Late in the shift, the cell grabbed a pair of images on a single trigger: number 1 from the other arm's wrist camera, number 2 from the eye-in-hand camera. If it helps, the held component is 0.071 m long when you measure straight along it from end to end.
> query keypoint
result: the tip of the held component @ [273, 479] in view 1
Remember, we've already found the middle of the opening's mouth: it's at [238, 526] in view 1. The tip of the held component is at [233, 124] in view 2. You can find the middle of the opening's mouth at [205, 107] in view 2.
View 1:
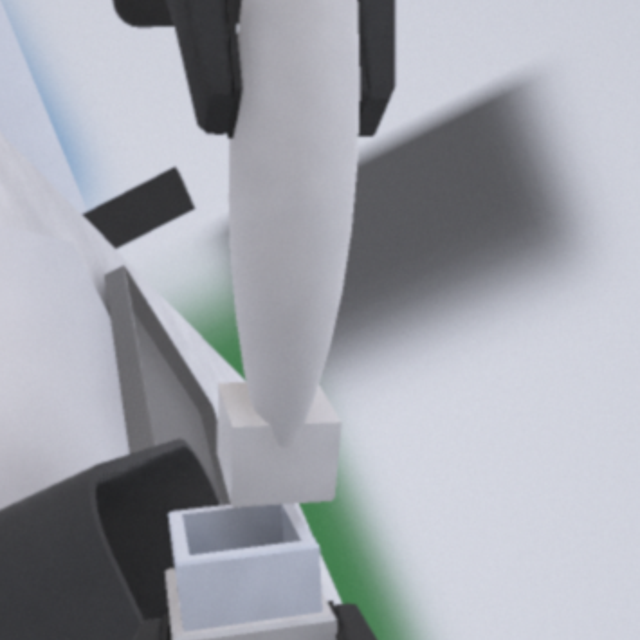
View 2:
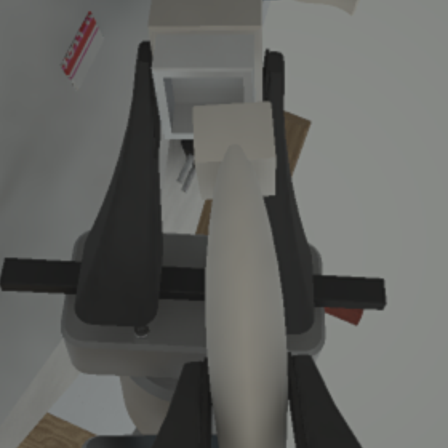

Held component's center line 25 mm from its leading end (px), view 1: [281, 304]
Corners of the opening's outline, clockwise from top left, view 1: [181, 514], [281, 502], [301, 540], [189, 555]
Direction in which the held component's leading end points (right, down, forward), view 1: [-0.03, 0.88, 0.48]
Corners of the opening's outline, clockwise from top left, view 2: [162, 77], [243, 77], [245, 133], [171, 133]
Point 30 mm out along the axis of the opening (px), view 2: [197, 233]
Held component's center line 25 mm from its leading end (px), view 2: [240, 246]
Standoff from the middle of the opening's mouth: 6 mm
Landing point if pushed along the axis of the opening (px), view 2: [234, 101]
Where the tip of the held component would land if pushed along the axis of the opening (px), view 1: [275, 518]

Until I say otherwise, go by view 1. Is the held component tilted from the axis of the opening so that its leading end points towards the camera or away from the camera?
Away

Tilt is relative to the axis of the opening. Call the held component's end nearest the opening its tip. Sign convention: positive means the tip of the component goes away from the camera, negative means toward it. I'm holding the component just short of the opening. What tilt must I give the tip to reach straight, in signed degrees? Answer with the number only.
-11

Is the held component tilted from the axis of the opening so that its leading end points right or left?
Left

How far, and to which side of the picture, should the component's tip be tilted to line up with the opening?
5° to the right

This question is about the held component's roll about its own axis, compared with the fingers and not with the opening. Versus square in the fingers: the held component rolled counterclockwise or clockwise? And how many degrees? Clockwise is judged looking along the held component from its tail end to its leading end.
Counterclockwise, 1 degree

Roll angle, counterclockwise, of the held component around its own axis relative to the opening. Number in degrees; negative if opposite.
+1

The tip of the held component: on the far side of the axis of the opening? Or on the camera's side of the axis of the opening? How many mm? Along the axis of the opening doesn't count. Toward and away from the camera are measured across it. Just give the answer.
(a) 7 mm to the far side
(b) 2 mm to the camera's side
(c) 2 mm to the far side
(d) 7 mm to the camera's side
c

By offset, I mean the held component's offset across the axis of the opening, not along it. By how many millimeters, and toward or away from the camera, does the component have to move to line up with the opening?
2 mm toward the camera.

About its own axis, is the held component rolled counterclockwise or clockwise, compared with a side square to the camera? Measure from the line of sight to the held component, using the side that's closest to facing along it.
Counterclockwise

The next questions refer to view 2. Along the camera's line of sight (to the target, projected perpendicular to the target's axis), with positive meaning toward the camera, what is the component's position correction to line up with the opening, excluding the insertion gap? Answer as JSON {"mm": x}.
{"mm": -2}
